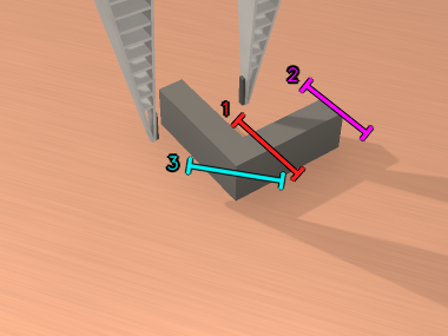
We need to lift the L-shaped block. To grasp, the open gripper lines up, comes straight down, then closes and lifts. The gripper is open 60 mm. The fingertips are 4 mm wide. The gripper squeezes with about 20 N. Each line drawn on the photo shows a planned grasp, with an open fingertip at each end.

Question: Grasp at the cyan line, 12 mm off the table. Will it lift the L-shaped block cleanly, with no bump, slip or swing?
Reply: No.
